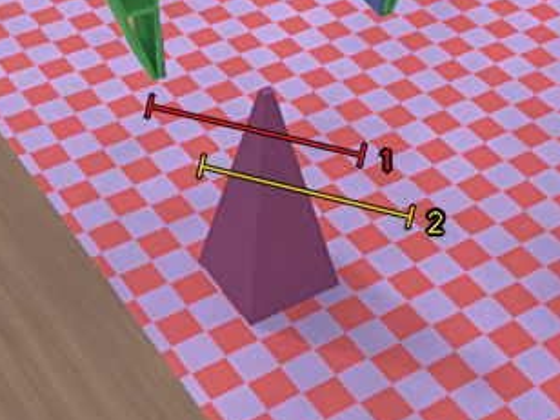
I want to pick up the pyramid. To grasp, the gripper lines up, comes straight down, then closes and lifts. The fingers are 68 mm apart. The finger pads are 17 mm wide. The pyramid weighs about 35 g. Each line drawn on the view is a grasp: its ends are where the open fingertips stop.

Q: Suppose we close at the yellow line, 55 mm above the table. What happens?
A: A finger catches its edge, and pushes it aside.
